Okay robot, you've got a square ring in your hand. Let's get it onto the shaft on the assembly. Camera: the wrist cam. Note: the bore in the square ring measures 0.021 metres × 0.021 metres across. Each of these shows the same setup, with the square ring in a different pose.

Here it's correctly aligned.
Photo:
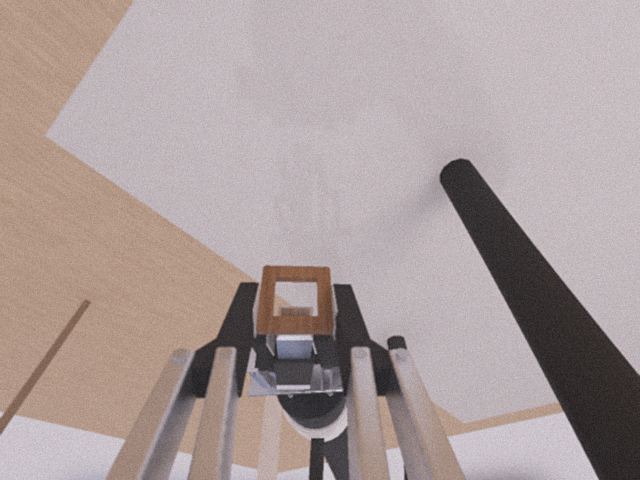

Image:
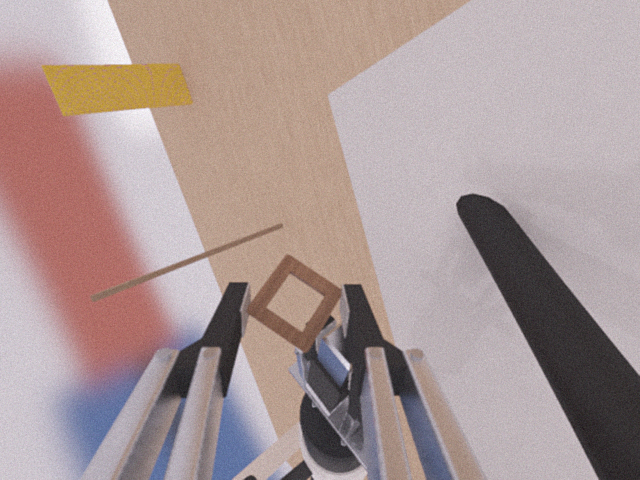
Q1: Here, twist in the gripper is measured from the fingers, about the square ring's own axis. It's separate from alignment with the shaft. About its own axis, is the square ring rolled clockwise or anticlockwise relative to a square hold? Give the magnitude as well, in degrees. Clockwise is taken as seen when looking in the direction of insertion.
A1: Clockwise, 32 deg
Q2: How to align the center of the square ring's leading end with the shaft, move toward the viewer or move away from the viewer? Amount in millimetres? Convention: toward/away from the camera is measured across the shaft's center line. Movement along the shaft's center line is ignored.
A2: Toward, 9.5 mm
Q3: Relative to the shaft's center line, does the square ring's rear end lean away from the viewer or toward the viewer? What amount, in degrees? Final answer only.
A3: Toward, 17 deg
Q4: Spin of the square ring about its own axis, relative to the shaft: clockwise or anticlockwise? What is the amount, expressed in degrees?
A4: Anticlockwise, 20 deg
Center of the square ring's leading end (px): (295, 302)
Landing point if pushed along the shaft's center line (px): (295, 310)

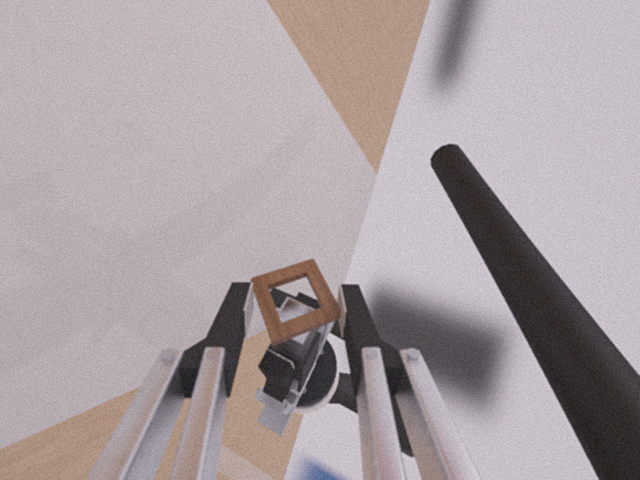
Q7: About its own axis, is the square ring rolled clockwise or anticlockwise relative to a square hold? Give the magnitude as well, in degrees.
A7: Anticlockwise, 23 deg
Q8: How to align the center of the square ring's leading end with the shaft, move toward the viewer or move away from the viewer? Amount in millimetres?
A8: Toward, 3.0 mm
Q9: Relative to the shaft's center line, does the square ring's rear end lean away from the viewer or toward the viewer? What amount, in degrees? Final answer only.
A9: 0 deg
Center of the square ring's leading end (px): (294, 300)
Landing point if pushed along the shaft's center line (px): (294, 312)
